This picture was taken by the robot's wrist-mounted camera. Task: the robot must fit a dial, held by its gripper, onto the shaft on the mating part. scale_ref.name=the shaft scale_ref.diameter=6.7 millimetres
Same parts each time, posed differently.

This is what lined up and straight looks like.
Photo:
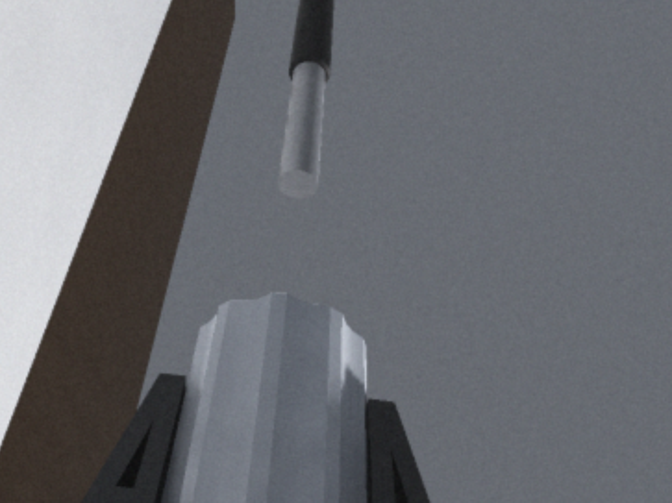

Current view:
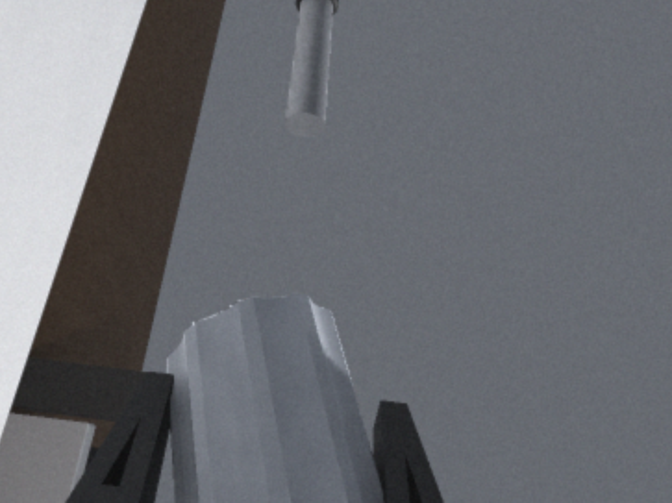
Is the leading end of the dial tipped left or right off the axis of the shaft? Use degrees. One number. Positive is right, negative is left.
-19.0
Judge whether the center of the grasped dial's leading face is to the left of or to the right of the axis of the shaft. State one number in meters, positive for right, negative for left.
-0.0039
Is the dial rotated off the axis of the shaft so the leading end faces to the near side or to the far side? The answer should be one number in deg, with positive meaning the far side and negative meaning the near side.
7.7
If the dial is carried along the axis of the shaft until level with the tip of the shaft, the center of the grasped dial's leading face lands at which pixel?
(280, 132)

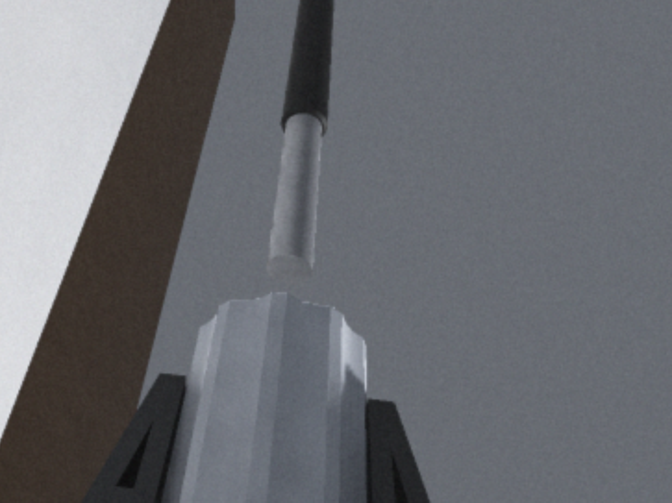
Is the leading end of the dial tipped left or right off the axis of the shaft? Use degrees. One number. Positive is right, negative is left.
0.0
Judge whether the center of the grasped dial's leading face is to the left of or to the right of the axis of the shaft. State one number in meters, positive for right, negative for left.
0.0000
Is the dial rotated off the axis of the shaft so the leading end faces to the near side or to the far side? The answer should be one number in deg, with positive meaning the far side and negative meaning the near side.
0.0
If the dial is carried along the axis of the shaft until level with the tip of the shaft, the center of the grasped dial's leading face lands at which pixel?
(289, 270)
